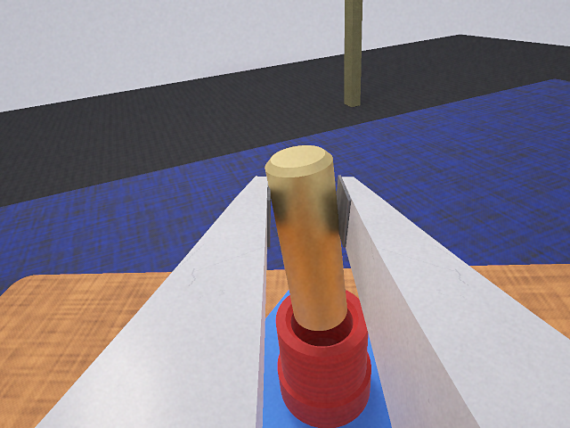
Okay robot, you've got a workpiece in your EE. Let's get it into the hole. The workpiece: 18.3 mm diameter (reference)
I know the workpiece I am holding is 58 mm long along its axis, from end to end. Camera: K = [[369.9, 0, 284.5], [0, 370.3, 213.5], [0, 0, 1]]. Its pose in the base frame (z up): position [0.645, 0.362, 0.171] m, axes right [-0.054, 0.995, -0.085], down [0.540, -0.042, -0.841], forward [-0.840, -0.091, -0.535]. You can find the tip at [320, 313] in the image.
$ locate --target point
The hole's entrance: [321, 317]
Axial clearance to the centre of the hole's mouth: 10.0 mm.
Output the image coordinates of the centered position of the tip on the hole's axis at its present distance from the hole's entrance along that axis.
[320, 297]
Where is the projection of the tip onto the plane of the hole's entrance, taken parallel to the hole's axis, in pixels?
[321, 333]
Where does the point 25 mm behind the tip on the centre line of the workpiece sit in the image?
[312, 256]
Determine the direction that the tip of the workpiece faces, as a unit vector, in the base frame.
[0.03, 0.07, -1.00]
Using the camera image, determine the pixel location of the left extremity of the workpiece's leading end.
[299, 315]
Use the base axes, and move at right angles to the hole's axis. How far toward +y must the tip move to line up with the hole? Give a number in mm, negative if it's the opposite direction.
+0.2
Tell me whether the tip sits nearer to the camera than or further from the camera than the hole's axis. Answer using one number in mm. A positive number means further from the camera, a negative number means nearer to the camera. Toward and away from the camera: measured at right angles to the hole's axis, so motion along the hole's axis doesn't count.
-7.4
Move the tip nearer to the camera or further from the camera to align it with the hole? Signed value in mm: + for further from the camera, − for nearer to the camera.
+7.4
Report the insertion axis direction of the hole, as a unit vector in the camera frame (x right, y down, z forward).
[0.08, 0.84, 0.53]
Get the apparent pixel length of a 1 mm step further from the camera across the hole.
2.1
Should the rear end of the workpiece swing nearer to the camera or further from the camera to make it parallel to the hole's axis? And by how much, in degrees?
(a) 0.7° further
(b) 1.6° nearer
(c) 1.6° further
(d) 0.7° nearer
b
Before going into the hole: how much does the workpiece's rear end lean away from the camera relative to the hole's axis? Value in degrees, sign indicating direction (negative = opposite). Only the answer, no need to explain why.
+1.6
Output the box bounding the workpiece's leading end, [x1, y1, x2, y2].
[299, 298, 342, 330]
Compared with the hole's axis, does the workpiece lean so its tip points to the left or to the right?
Right
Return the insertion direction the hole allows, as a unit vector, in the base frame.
[0.00, 0.00, -1.00]
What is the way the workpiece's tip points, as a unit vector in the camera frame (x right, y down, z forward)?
[0.15, 0.85, 0.50]
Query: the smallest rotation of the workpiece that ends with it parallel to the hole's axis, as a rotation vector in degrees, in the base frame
[-4, 2, 0]
